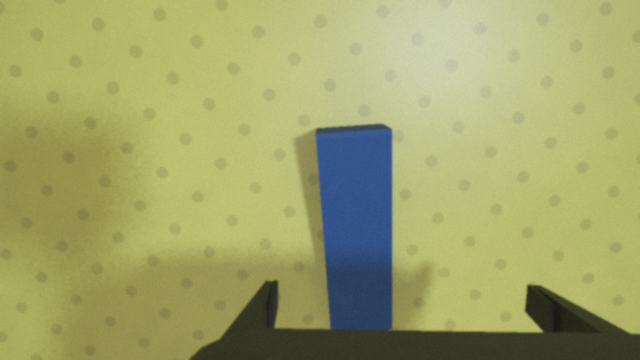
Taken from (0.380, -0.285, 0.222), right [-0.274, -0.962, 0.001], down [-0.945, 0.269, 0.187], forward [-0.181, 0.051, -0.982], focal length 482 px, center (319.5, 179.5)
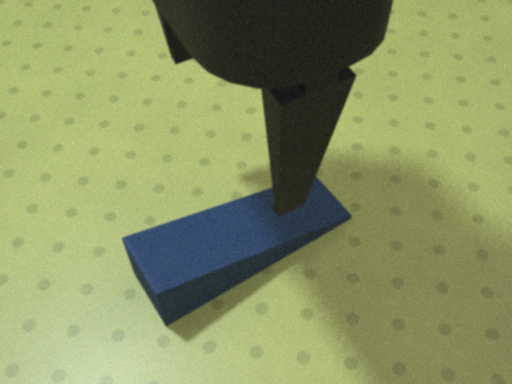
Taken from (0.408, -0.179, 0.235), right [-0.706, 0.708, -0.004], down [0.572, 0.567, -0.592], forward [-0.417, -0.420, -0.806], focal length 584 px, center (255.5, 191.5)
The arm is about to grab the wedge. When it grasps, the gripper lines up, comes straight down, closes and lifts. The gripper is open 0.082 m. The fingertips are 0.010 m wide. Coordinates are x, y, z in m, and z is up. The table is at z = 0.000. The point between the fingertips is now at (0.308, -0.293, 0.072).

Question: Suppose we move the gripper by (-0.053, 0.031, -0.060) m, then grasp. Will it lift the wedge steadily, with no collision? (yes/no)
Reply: no

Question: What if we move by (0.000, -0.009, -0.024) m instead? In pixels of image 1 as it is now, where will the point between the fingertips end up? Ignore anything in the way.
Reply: (414, 263)

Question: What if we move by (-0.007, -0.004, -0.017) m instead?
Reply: (409, 290)

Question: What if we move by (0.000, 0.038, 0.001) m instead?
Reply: (292, 326)

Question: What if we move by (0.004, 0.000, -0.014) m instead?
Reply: (392, 269)

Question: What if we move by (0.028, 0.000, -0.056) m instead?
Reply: (364, 182)

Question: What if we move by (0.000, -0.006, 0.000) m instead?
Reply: (418, 291)

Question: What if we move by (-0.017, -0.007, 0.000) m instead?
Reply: (435, 336)
